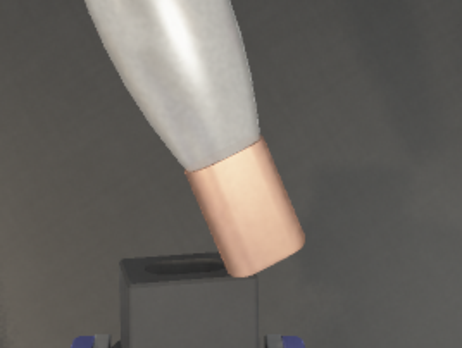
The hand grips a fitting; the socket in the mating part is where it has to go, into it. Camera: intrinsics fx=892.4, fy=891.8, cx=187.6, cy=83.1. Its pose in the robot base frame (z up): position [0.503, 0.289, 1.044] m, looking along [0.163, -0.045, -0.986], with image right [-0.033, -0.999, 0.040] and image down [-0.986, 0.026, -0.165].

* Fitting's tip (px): (268, 257)
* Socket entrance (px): (185, 266)
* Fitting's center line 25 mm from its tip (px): (182, 57)
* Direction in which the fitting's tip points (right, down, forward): [0.39, 0.91, 0.12]
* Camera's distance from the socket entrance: 11.4 cm
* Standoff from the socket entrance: 4 mm
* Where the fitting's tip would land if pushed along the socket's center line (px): (268, 287)
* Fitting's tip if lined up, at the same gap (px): (185, 238)
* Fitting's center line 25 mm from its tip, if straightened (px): (265, 38)

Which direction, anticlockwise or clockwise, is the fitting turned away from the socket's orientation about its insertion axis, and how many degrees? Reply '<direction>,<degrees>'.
anticlockwise,6

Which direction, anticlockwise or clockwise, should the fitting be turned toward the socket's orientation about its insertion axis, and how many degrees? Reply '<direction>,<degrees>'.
clockwise,6

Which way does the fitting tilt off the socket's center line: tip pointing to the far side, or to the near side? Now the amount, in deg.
Far side, 3°

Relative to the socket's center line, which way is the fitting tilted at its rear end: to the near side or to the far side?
Near side

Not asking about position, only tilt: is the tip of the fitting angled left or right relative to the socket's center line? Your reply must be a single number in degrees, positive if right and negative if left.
22

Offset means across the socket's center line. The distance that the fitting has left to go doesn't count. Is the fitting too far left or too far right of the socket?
right

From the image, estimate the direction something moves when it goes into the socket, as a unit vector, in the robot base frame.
[-0.97, 0.00, -0.25]

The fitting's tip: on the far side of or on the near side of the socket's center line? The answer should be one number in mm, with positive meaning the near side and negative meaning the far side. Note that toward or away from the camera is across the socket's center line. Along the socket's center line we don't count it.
9

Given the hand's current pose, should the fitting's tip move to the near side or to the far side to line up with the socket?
Far side

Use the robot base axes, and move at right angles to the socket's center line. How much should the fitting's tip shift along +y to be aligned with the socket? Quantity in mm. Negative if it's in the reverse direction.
9

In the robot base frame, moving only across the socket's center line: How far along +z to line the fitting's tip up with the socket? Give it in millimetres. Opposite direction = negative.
-9

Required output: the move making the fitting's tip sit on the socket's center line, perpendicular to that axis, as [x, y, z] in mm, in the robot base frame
[2.4, 9.0, -9.2]

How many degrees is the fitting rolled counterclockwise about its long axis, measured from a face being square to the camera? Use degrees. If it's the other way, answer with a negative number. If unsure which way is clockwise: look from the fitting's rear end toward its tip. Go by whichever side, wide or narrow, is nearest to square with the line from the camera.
14
